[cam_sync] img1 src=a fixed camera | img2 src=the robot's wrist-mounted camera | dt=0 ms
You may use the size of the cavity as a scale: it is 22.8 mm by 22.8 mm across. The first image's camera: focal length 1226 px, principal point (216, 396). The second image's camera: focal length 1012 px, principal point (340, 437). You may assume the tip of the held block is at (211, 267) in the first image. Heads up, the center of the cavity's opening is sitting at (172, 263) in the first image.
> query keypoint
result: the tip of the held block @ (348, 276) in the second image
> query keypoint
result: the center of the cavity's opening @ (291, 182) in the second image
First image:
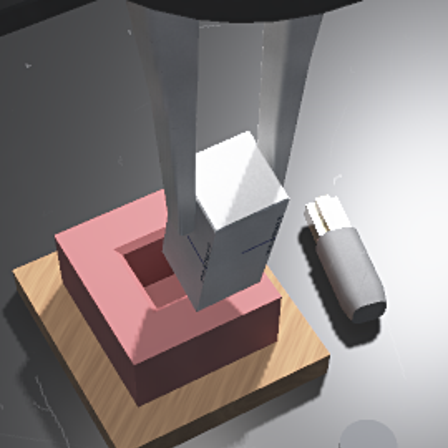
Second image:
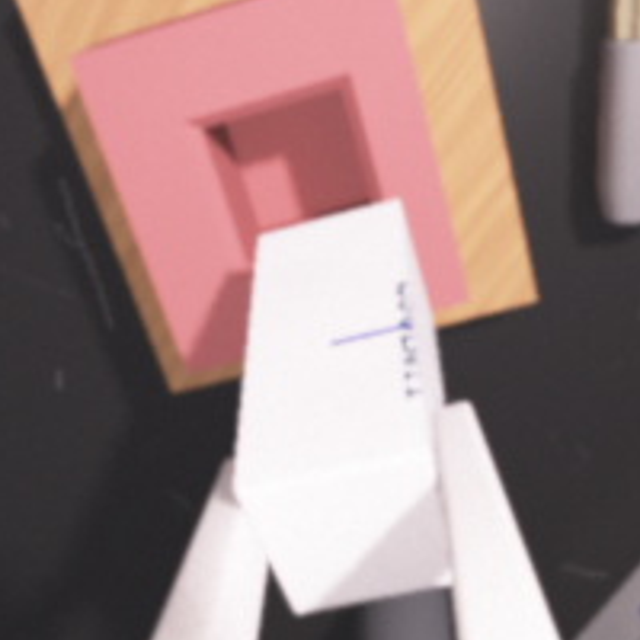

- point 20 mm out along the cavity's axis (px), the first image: (170, 222)
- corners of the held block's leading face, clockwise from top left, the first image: (164, 252), (224, 225), (257, 282), (197, 310)
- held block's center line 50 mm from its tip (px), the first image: (230, 190)
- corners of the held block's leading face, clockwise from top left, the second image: (264, 236), (396, 201), (427, 313), (304, 343)
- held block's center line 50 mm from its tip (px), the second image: (355, 507)
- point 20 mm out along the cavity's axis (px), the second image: (280, 215)
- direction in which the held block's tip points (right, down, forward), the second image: [-0.01, -0.66, 0.75]
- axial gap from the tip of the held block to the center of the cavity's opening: 10.8 mm
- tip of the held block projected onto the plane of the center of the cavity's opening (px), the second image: (349, 255)
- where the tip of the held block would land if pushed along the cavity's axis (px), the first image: (210, 288)

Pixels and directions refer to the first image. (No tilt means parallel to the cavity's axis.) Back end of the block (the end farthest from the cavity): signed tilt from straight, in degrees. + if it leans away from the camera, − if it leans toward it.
-13°

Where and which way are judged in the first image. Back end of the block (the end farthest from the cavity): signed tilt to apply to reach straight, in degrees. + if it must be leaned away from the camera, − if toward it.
13°

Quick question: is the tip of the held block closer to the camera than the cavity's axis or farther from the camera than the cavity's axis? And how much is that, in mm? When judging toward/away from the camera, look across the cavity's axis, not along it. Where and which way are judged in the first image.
closer, 9.6 mm

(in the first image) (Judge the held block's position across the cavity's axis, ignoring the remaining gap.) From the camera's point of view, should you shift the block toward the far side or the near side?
The far side
